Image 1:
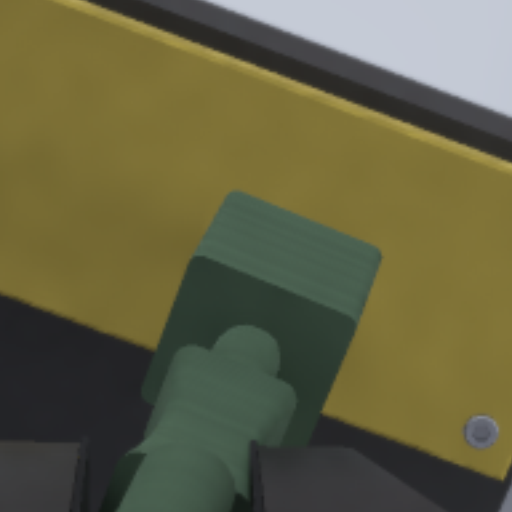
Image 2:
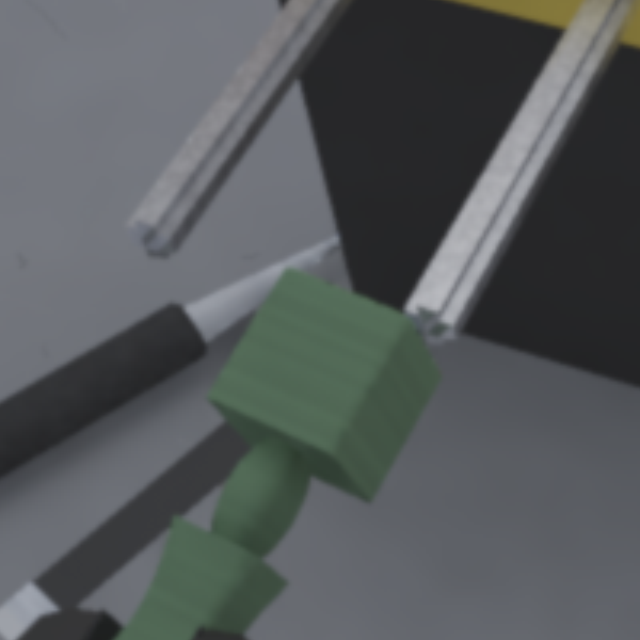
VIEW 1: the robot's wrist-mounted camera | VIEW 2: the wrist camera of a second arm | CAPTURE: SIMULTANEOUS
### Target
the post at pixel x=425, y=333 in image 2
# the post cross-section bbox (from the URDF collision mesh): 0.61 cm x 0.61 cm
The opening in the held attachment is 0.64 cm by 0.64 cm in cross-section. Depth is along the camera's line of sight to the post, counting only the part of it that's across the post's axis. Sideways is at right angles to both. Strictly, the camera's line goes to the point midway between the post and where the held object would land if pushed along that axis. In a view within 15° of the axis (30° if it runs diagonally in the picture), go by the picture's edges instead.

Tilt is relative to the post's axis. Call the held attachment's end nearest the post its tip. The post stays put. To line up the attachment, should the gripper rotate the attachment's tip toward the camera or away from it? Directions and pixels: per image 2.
Rotate the tip 14.7° away from the camera.
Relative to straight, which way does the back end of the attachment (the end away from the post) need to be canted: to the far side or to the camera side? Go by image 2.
Camera side
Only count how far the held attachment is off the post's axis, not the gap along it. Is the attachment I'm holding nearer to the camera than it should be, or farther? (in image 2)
It's nearer than it should be.
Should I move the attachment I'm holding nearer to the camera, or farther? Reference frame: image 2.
I should move it farther.
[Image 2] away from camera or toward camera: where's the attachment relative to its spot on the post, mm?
toward camera, 14.7 mm
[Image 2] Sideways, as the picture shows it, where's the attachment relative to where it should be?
Too far left
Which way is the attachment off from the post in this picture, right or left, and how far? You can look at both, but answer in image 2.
Left, 6.0 mm
